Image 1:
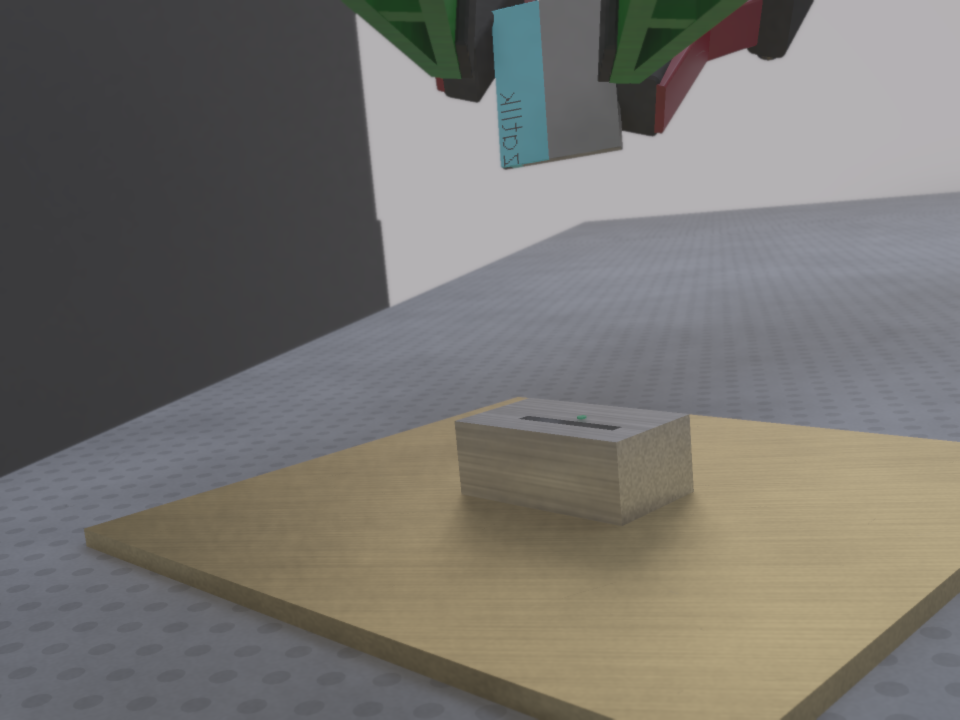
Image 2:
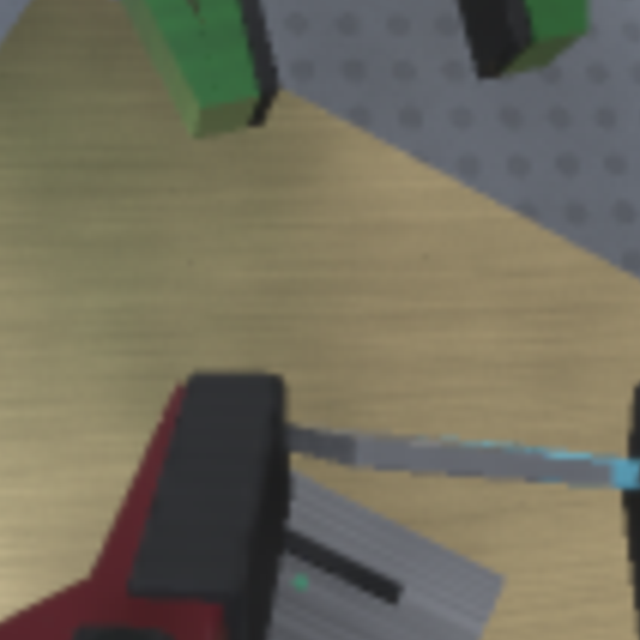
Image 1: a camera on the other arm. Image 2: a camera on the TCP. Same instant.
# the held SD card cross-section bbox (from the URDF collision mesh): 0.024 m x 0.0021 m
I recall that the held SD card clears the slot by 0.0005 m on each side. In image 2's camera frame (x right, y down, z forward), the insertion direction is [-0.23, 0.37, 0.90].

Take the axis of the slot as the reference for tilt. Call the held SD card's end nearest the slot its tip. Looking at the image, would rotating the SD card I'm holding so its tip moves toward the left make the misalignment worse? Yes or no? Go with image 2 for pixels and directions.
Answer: Yes
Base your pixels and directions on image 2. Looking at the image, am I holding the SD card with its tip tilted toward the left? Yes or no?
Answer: Yes
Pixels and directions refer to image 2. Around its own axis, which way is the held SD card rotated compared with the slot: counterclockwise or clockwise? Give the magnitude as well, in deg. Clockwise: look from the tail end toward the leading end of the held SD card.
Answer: 23° counterclockwise
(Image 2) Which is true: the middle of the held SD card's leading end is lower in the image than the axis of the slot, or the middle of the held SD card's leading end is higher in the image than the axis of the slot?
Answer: higher
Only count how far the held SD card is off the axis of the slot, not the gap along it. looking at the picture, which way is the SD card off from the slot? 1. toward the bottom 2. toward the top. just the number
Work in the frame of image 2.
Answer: 2
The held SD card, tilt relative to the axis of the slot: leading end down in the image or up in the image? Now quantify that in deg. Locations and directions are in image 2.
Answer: 16° up
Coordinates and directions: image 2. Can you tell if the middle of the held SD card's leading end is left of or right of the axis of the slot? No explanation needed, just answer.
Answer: left
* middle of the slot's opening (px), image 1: [568, 422]
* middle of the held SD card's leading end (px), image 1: [560, 159]
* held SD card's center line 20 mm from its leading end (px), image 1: [554, 58]
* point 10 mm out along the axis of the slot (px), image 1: [564, 374]
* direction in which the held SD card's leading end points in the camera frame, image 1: [0.06, 0.99, -0.10]
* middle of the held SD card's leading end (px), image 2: [387, 443]
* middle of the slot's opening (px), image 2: [315, 553]
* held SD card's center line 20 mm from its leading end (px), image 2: [459, 456]
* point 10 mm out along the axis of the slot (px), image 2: [330, 541]
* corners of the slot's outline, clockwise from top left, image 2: [234, 498], [405, 586], [395, 606], [223, 519]
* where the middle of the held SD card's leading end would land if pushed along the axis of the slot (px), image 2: [291, 533]
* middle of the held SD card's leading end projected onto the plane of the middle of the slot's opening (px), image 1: [580, 425]
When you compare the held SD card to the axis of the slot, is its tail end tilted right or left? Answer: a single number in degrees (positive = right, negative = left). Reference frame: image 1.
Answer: 1
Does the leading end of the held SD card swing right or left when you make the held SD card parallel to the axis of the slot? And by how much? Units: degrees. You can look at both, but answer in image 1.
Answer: 1° right
